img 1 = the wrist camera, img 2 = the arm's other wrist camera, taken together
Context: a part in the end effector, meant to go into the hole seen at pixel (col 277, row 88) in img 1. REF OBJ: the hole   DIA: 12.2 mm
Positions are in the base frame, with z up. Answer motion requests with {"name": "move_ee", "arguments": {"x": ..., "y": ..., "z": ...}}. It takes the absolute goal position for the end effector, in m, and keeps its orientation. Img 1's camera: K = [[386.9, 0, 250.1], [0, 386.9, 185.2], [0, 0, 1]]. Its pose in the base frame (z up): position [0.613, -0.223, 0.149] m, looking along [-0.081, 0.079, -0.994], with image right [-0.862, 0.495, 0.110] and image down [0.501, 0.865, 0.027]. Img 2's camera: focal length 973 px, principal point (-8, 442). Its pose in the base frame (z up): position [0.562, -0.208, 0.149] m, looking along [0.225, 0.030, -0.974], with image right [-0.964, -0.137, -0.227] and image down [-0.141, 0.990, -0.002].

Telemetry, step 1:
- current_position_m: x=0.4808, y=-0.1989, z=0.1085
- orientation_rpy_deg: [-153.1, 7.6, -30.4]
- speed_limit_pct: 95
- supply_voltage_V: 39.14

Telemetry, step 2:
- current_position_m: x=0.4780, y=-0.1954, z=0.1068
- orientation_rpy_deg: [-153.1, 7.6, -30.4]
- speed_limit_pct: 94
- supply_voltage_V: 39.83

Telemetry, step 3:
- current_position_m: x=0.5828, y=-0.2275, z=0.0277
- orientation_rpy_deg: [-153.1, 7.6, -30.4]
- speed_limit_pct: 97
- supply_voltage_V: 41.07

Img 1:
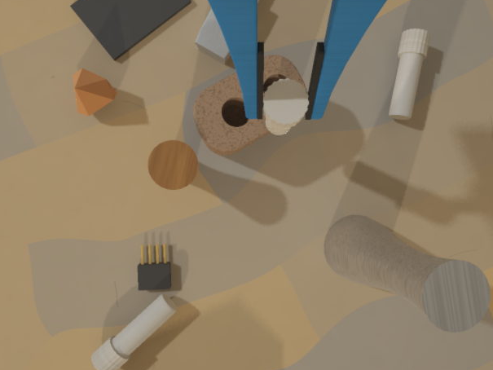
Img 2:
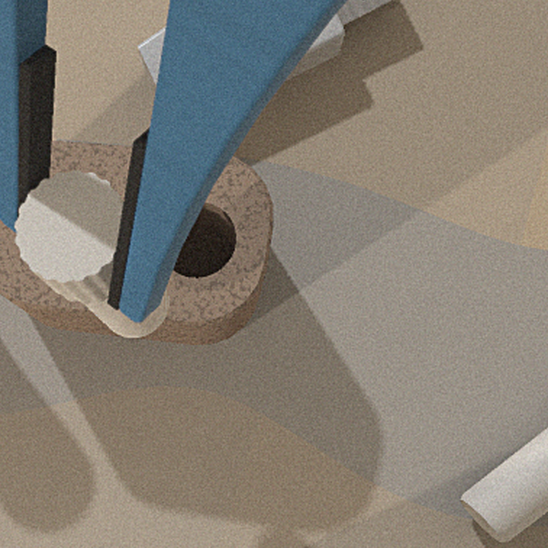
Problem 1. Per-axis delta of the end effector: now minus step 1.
x=0.1020, y=-0.0286, z=-0.0808
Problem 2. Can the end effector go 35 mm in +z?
{"name": "move_ee", "arguments": {"x": 0.5828, "y": -0.2275, "z": 0.0627}}
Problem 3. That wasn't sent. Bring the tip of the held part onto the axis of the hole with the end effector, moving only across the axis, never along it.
{"name": "move_ee", "arguments": {"x": 0.5751, "y": -0.2397, "z": 0.0277}}
